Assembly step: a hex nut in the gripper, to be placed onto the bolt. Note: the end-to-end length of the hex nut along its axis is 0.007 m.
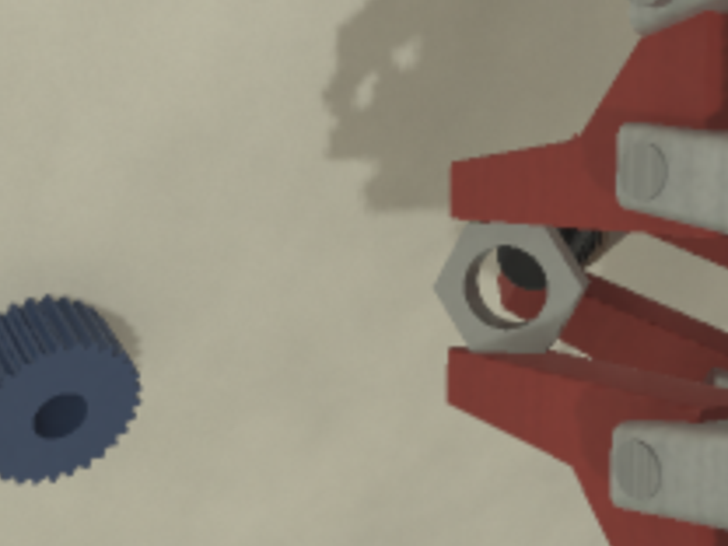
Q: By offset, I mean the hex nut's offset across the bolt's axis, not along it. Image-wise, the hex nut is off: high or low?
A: Low

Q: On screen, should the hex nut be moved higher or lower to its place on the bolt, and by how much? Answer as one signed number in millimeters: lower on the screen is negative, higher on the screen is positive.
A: +1.6 mm

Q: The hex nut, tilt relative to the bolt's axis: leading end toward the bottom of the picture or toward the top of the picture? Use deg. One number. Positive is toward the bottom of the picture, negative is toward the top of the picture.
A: +7

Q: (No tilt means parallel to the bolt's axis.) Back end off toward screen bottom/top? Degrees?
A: Toward screen top, 7°

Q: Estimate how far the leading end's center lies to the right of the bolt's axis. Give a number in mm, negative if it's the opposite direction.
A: +0.2
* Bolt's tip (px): (530, 256)
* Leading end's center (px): (517, 281)
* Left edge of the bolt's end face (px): (496, 253)
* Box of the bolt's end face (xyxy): [496, 222, 565, 291]
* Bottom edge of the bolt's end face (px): (529, 291)
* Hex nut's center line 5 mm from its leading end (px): (508, 286)
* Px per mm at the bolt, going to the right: 9.1
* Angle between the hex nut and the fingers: 50°
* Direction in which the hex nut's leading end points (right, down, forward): [0.36, 0.00, 0.93]
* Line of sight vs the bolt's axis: 19°
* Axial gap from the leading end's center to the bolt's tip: 5.3 mm
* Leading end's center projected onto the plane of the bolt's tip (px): (531, 271)
